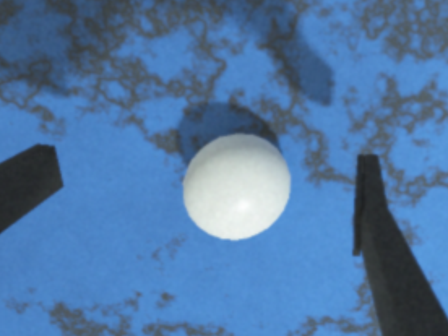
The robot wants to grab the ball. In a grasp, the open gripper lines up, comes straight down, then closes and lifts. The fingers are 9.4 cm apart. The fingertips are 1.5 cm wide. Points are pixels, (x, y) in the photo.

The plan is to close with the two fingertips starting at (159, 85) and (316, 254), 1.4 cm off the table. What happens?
It's held firmly, and lifts cleanly.
